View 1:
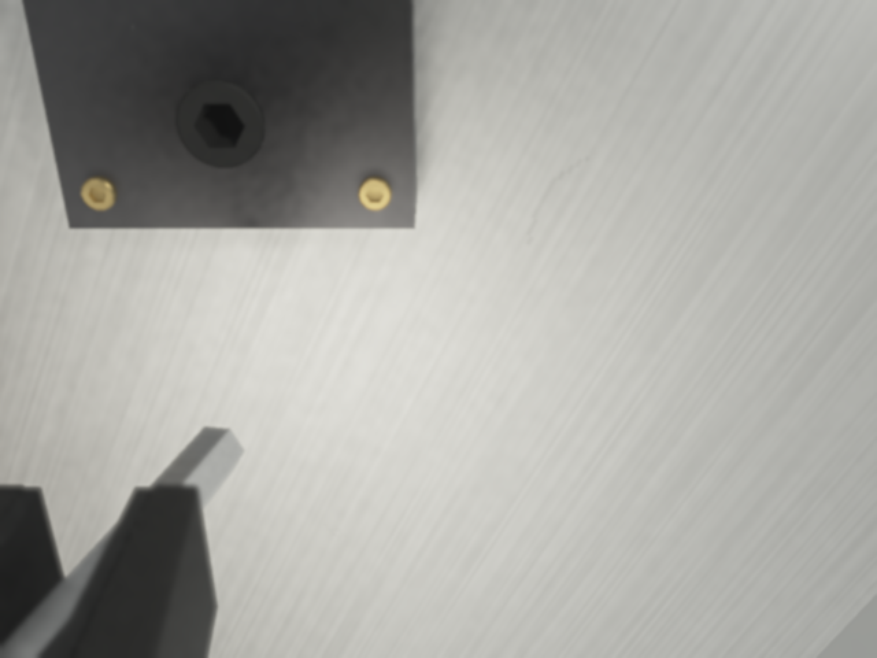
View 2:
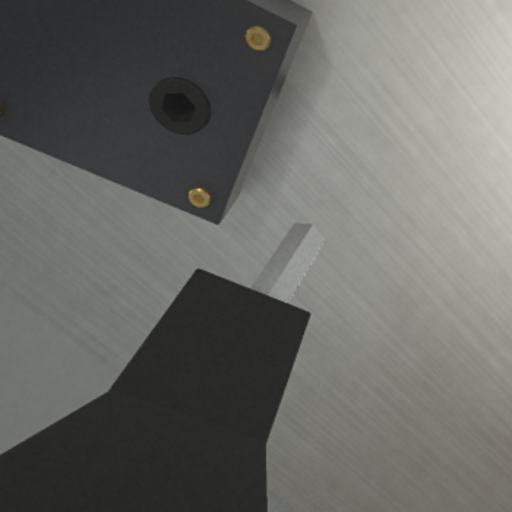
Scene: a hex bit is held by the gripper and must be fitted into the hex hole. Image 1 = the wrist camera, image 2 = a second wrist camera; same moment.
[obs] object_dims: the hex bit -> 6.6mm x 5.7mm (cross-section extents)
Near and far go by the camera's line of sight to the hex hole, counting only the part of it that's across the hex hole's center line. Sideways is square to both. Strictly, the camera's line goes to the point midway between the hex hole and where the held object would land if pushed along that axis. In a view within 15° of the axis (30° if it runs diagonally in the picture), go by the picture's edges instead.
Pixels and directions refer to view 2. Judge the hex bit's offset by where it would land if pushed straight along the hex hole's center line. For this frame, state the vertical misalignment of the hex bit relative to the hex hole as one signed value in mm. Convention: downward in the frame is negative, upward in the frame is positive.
-13.3 mm
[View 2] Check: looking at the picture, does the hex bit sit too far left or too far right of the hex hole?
Too far right
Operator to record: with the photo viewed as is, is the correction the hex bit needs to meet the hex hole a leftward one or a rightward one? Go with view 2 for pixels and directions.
Leftward
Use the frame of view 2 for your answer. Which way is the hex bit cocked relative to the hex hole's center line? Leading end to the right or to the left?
right
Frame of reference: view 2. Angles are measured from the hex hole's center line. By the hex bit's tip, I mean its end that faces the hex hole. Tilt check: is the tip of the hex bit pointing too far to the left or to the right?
right
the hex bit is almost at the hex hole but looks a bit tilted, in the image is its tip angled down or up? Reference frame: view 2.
its tip is angled up.
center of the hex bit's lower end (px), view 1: (220, 446)
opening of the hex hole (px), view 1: (219, 126)
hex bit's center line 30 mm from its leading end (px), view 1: (88, 604)
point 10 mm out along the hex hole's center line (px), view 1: (201, 146)
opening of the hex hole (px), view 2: (178, 107)
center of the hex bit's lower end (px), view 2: (307, 235)
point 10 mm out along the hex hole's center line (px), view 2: (155, 126)
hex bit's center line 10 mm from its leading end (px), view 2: (283, 274)
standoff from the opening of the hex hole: 26.8 mm
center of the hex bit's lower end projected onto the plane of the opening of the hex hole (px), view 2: (337, 168)
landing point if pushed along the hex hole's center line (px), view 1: (260, 344)
